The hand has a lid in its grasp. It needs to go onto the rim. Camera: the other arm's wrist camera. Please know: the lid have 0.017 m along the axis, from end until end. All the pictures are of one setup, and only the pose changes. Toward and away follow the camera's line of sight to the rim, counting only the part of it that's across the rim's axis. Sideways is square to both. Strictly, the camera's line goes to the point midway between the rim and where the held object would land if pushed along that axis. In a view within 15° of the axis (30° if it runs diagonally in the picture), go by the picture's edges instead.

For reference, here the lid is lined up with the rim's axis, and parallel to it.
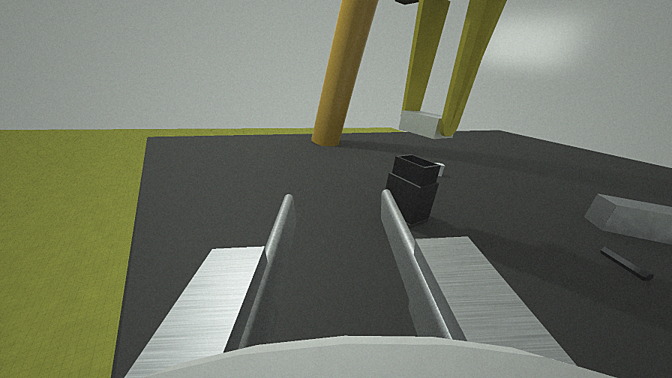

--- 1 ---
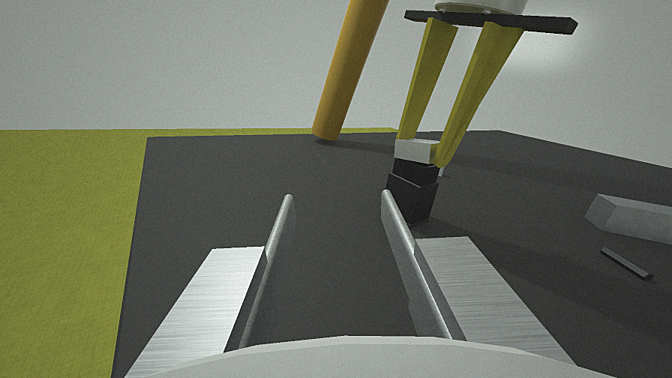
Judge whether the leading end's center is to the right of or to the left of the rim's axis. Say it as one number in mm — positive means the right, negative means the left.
1.9

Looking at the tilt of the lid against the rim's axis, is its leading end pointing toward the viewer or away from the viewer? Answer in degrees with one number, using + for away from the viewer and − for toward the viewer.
-5

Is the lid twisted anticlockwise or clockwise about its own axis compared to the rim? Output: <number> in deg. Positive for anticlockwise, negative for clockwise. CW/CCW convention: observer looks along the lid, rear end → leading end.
-1

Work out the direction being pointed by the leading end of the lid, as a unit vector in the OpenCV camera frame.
[-0.01, 0.96, 0.28]

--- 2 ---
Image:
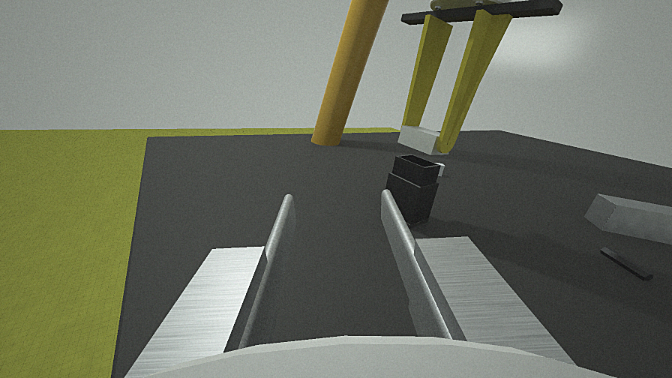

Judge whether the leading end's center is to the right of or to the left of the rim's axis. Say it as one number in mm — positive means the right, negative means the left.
1.3

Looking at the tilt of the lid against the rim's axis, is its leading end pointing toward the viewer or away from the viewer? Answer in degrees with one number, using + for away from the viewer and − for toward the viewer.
-2

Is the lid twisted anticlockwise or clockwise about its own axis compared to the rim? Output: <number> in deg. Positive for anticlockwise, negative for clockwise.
0

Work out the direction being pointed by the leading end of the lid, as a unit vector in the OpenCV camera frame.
[-0.17, 0.90, 0.39]

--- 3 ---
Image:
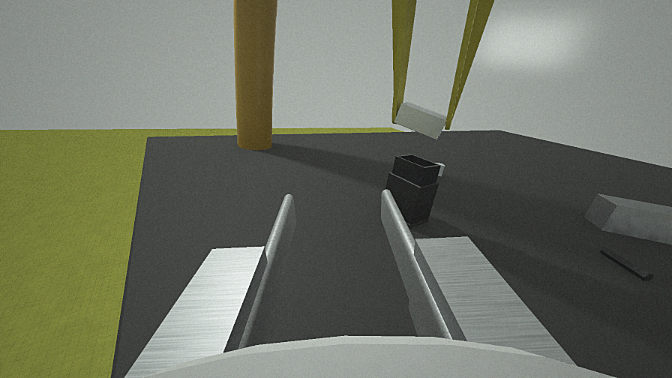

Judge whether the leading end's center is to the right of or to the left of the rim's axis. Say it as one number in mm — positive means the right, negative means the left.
-7.0

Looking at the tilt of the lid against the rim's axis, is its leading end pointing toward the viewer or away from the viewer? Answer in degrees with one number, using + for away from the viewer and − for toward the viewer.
3

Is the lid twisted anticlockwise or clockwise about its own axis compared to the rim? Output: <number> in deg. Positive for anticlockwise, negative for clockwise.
29

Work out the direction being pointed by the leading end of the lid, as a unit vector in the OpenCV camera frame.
[-0.27, 0.83, 0.49]

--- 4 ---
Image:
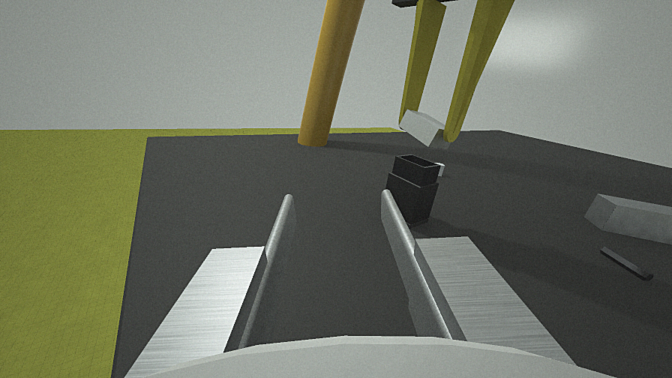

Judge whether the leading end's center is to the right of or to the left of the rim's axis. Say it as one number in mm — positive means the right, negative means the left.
-1.2

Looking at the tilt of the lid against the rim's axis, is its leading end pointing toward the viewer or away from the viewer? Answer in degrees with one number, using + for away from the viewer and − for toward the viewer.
3

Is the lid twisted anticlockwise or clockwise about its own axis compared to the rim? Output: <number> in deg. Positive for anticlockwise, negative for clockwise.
-3

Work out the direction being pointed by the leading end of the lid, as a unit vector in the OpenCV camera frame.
[-0.34, 0.79, 0.50]

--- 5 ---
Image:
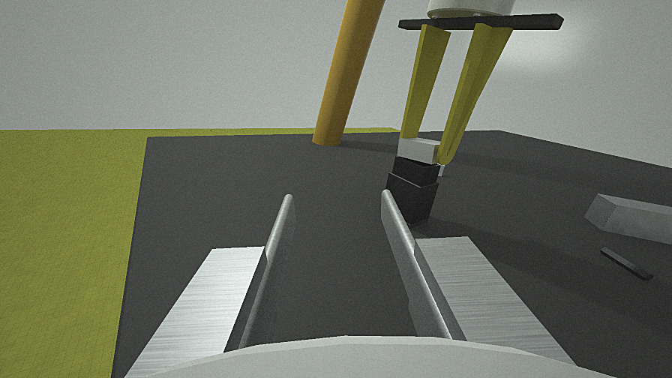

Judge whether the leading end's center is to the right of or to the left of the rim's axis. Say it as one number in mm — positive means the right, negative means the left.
3.9

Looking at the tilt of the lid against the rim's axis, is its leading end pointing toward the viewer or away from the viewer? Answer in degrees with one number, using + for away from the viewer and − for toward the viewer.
-4

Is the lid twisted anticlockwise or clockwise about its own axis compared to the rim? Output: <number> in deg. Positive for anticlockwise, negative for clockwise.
0

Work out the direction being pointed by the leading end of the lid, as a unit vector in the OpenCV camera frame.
[-0.06, 0.95, 0.32]

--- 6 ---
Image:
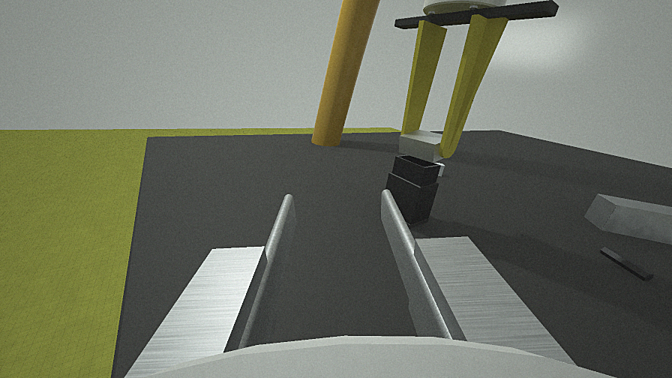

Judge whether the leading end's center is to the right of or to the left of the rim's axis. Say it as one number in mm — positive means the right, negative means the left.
4.4

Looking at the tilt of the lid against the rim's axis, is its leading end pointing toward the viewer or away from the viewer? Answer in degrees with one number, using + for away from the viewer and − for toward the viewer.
8

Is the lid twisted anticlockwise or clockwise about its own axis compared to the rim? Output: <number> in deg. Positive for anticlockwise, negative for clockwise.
1

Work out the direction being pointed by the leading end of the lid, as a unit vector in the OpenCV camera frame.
[0.07, 0.88, 0.47]

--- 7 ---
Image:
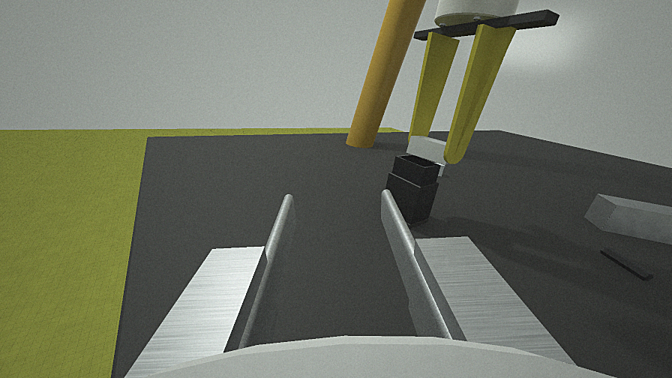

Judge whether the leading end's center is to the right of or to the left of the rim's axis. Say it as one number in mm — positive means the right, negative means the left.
10.4

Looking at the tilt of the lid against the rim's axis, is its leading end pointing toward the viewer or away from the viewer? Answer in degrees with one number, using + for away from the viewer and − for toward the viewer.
-4

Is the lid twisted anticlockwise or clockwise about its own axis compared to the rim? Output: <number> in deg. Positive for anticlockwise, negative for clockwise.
14

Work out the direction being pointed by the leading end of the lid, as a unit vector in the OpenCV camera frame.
[-0.18, 0.92, 0.36]
